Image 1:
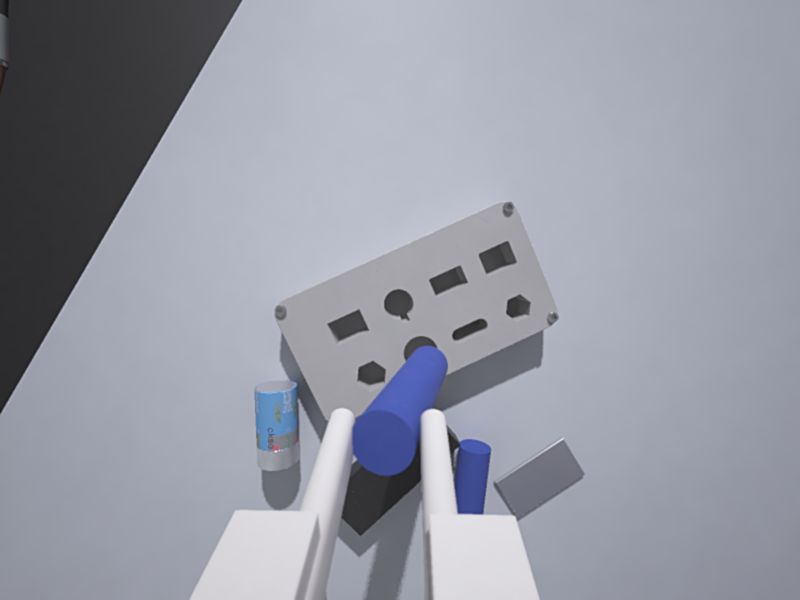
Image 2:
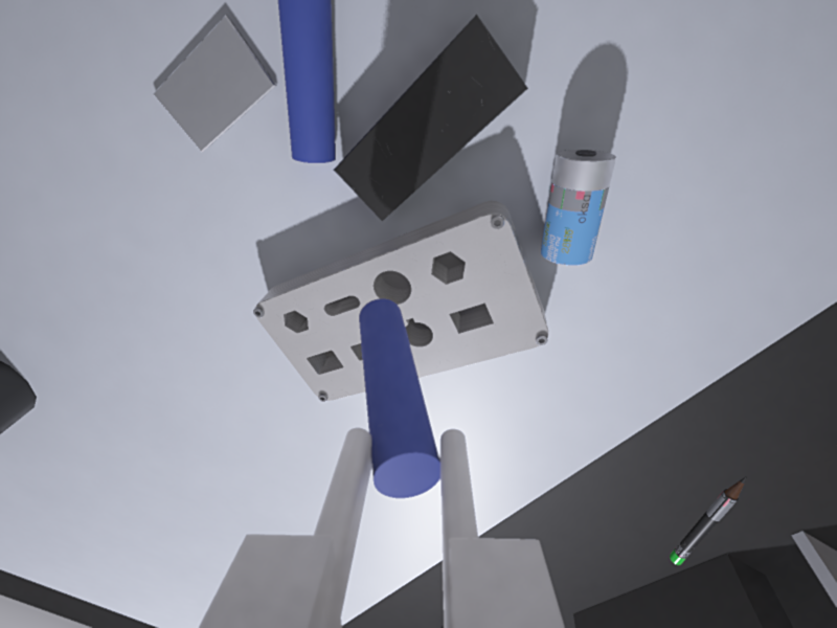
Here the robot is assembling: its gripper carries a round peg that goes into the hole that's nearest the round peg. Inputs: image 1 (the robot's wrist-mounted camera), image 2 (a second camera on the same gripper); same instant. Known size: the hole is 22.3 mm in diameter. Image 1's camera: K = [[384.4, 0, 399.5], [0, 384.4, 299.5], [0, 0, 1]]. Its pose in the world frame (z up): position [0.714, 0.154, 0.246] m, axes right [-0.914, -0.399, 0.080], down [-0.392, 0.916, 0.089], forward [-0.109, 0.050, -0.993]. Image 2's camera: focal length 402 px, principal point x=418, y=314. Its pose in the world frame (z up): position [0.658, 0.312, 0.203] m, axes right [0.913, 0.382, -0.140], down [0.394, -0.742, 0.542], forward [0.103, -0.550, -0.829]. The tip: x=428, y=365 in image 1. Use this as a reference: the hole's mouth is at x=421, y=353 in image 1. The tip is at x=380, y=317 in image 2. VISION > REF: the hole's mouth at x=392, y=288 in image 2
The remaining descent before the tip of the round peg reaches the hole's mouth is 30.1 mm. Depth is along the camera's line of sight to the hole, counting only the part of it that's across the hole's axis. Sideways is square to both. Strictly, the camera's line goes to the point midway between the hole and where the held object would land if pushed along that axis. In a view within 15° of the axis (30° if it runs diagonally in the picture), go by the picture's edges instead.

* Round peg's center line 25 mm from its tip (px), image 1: x=420, y=378
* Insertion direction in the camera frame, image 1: [-0.08, -0.09, 0.99]
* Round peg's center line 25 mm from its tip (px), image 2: x=385, y=346
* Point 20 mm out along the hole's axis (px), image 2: x=384, y=306
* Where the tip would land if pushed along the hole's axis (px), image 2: x=392, y=288
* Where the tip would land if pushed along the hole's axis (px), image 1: x=421, y=353
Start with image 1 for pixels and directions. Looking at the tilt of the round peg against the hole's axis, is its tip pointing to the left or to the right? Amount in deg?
Right, 16°
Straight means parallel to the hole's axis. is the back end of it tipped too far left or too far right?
left
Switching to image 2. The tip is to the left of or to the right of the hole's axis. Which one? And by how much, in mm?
Left, 0.1 mm
